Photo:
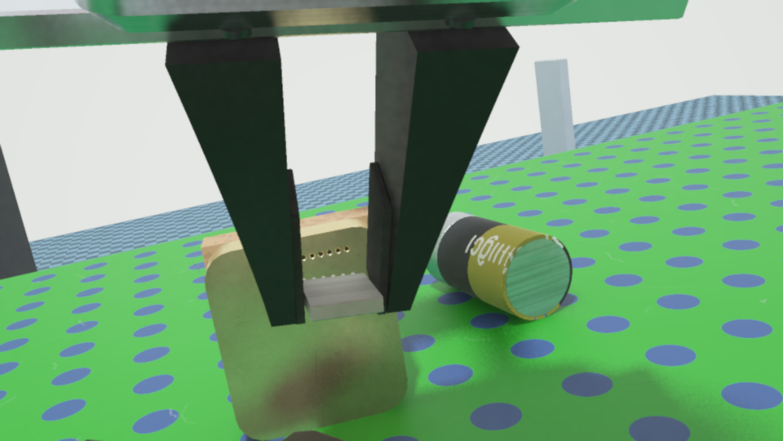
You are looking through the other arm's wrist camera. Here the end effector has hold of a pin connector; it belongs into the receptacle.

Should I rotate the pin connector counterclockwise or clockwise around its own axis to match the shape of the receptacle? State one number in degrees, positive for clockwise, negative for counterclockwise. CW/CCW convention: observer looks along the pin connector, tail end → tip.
-6
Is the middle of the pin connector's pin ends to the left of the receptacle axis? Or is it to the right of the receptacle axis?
Left
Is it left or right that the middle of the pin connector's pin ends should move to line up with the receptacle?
Right
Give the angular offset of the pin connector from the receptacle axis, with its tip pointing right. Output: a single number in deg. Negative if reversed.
-3
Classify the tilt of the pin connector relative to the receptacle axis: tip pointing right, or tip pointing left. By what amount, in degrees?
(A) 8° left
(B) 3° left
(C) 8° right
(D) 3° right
B
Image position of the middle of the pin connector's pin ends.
[328, 277]
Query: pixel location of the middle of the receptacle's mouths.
[325, 253]
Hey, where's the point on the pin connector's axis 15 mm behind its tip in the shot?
[338, 293]
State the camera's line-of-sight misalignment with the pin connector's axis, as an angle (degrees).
18°
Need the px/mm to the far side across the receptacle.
3.3
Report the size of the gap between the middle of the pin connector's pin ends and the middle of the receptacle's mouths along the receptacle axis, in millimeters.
22.7 mm
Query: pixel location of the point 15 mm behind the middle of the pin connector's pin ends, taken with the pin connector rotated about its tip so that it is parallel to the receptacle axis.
[335, 295]
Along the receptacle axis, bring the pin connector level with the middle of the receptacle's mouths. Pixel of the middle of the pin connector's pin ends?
[320, 254]
